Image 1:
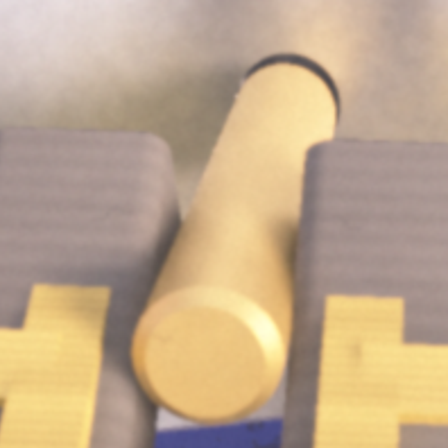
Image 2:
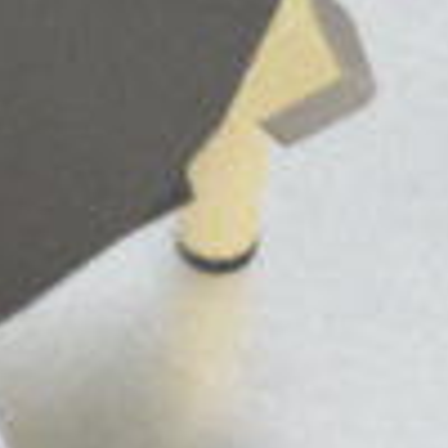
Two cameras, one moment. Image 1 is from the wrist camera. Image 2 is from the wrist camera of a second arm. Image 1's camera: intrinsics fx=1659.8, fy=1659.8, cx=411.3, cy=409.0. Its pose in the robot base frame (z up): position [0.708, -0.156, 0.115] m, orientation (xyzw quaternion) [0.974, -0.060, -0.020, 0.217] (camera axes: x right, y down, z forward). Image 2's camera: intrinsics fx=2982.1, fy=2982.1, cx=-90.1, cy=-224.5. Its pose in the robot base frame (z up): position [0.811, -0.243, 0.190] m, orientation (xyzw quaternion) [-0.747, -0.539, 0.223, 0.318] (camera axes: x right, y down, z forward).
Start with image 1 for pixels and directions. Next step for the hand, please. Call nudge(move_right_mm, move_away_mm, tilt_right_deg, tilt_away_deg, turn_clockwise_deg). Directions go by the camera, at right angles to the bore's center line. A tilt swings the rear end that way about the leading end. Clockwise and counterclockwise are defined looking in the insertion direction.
nudge(0.0, -0.2, 0, 0, 0)
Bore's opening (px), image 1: (288, 104)
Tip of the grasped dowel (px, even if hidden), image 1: (285, 111)
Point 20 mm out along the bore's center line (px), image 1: (255, 212)
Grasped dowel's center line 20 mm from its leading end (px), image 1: (251, 221)
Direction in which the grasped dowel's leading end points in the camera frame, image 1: [0.01, -0.42, 0.91]
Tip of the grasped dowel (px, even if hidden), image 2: (214, 229)
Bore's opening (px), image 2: (215, 239)
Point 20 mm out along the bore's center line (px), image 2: (240, 56)
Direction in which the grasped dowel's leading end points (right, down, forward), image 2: [-0.01, 0.72, 0.70]
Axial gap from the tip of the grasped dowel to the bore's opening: 1.1 mm
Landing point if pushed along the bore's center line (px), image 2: (213, 239)
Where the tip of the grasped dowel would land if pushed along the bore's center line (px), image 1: (287, 106)
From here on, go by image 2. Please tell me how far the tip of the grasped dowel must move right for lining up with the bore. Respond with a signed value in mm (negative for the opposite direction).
0.2
